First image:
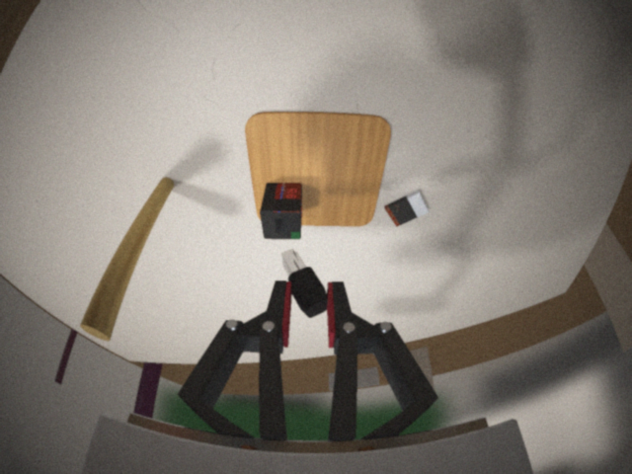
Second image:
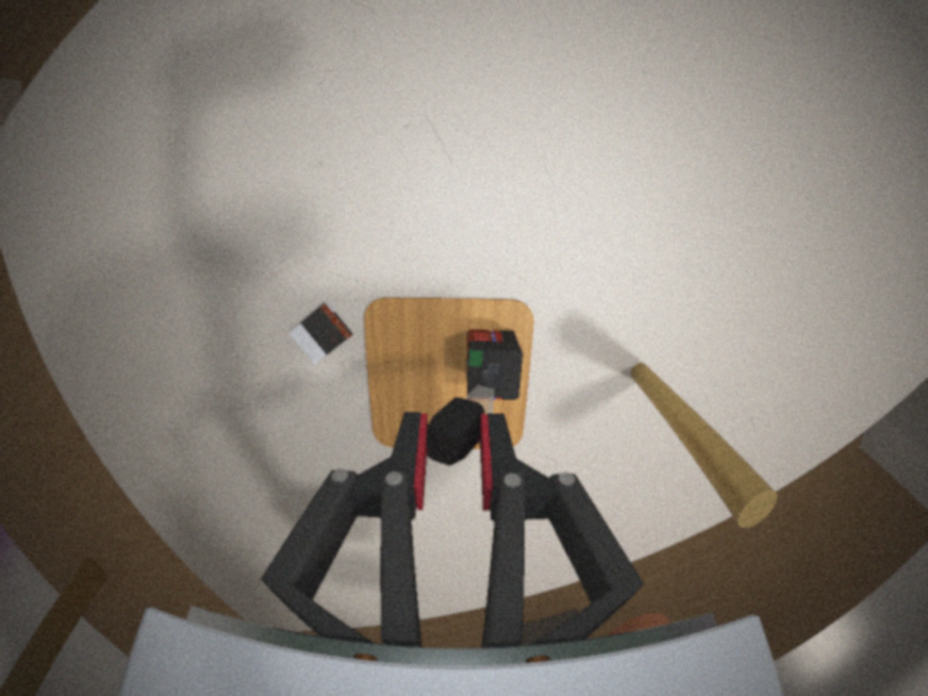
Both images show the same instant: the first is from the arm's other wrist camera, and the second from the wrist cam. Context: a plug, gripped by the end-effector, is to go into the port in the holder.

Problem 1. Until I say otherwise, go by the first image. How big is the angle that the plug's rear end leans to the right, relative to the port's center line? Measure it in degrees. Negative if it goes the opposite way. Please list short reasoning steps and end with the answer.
Tip at x=287, y=257
30 mm back along its center line: x=313, y=301
If it were straight, that would be at x=283, y=307
The difference has a component of 29.4 px to the right
At about 2.12 px/mm, that's 29.4 / 2.12 = 13.9 mm
Its rear end leans asin(13.9 / 30) = 28° that way, so its tip points to the left
So: 28
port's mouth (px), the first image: x=280, y=226
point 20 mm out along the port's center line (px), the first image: x=277, y=252
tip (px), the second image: x=485, y=400
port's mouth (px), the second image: x=494, y=375
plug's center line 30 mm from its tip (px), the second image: x=447, y=439
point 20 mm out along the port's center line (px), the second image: x=499, y=397
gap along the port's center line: 23.0 mm
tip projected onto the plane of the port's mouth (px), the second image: x=482, y=374
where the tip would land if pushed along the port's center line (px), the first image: x=290, y=226
